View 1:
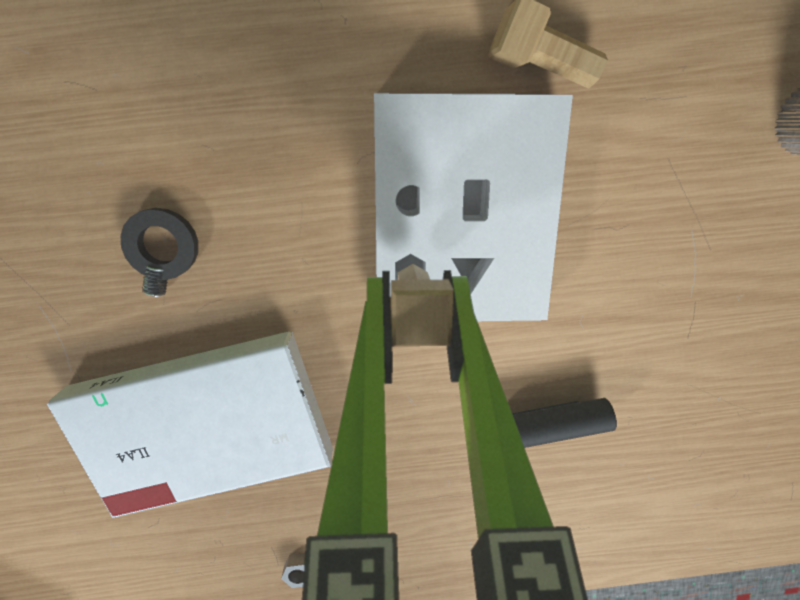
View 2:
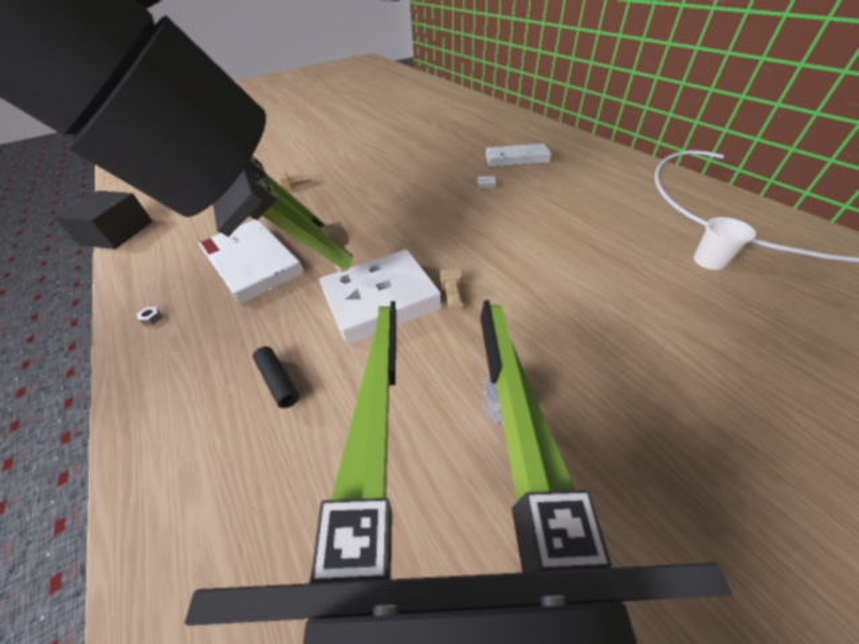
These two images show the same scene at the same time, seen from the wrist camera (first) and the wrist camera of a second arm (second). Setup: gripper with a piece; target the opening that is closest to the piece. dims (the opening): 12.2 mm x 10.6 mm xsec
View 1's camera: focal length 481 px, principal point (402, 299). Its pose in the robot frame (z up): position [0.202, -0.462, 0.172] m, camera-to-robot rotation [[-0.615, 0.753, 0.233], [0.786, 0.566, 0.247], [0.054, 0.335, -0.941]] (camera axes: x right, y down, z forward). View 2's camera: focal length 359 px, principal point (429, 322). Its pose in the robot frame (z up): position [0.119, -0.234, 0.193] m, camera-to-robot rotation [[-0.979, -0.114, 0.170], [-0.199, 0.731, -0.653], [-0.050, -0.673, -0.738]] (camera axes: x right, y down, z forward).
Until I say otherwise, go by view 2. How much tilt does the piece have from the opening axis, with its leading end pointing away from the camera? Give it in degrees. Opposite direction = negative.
0
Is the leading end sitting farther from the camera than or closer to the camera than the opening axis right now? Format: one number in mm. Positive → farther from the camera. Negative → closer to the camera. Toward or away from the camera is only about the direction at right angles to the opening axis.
0.0
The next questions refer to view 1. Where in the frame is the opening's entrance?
(410, 271)
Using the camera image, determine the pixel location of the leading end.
(412, 280)
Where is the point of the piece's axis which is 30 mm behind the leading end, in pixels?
(421, 315)
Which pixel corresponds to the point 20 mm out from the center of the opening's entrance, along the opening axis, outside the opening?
(415, 289)
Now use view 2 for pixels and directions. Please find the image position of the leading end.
(343, 267)
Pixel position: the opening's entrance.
(346, 278)
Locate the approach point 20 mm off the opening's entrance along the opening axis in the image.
(340, 257)
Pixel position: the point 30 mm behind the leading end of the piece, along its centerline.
(333, 233)
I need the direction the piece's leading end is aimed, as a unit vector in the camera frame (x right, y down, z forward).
[0.05, 0.67, 0.74]
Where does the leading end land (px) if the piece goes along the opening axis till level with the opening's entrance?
(346, 278)
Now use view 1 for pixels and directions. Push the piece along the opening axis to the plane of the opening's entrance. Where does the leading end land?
(410, 271)
